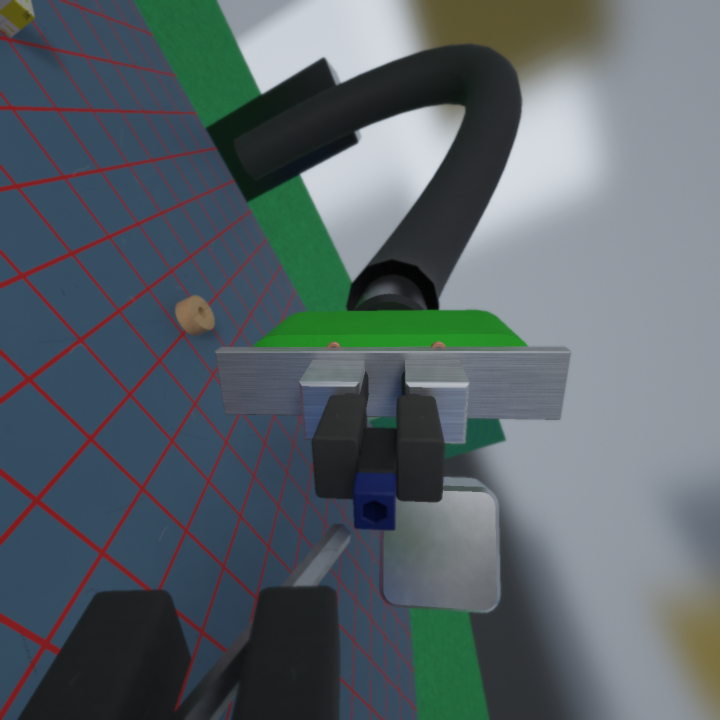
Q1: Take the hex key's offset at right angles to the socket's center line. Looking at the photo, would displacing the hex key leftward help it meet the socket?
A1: No

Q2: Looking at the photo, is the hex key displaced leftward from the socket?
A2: Yes

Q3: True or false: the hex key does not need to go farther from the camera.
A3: True

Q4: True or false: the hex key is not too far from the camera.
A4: False

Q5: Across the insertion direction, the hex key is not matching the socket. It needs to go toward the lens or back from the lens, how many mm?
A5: Toward the lens, 5 mm.

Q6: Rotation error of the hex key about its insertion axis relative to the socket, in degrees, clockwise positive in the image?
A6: +11

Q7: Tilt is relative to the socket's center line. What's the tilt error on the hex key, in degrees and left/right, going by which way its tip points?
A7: 21° right

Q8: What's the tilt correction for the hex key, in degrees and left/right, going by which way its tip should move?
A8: 21° left
